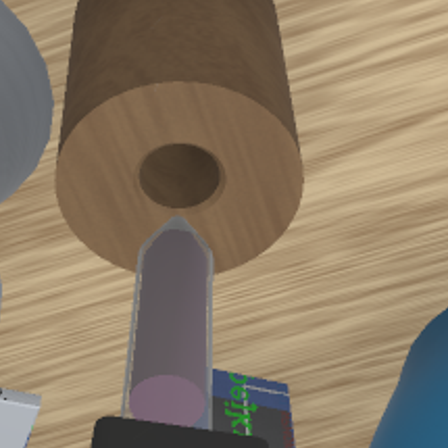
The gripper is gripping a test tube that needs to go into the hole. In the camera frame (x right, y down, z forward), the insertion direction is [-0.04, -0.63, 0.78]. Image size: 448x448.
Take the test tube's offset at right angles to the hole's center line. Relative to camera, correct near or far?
Near
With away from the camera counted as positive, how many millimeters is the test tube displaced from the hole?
4.3 mm
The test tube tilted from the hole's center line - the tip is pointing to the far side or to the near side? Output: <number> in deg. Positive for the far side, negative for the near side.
6.4
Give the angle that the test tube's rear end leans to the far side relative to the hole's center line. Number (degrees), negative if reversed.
-6.4
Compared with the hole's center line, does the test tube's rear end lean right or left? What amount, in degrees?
2.5 degrees left
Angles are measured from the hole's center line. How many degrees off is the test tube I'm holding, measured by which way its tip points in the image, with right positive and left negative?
2.5°
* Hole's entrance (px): [179, 180]
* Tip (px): [177, 223]
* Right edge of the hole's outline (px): [220, 179]
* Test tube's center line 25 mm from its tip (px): [172, 304]
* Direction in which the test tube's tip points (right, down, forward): [0.00, -0.54, 0.84]
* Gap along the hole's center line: 7.7 mm
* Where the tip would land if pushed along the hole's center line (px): [177, 198]
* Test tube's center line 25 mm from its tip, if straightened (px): [179, 316]
